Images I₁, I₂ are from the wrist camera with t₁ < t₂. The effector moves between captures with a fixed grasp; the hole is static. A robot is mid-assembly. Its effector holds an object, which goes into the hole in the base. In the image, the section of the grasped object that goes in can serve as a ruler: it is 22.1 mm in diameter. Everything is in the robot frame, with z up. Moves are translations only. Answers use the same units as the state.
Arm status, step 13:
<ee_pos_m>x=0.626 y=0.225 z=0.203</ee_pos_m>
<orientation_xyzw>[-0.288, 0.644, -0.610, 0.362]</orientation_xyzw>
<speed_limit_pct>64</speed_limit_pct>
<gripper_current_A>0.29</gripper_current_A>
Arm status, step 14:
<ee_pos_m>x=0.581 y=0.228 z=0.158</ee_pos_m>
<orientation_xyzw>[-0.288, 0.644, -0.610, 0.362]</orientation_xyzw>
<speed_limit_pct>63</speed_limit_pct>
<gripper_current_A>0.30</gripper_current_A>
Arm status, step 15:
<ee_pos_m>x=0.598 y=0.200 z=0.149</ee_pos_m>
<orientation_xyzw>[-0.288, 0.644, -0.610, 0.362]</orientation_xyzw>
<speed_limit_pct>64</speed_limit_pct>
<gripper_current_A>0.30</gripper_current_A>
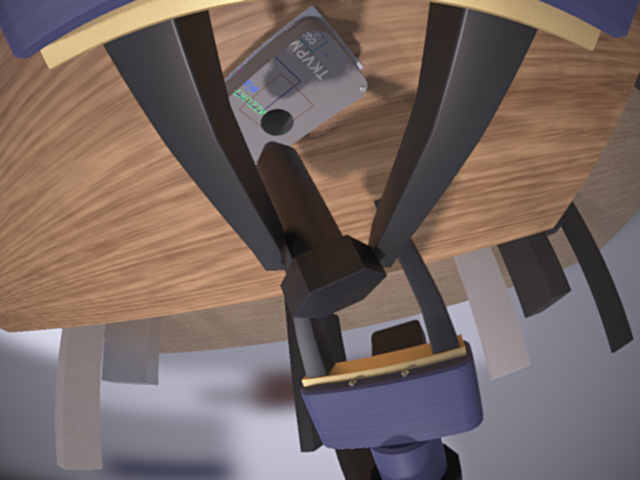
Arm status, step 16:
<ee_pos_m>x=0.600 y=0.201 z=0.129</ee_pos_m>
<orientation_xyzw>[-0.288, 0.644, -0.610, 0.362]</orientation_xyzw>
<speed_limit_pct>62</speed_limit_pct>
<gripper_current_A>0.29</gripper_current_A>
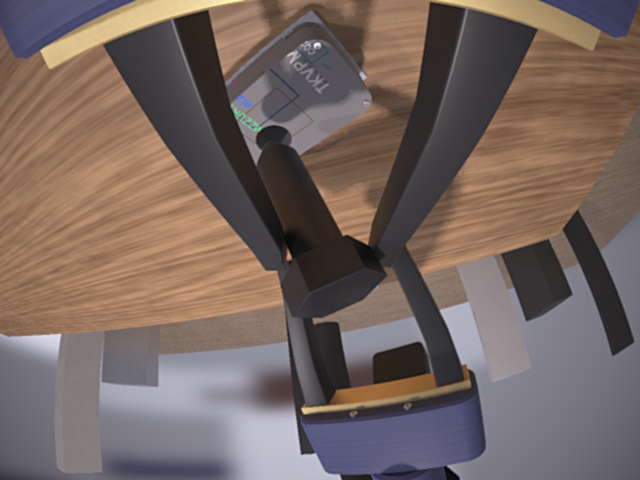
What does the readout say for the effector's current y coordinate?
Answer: 0.201
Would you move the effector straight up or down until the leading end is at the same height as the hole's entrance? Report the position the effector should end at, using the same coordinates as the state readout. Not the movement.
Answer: x=0.600 y=0.201 z=0.105
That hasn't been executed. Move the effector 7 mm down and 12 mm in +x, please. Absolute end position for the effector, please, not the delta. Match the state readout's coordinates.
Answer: x=0.612 y=0.201 z=0.122
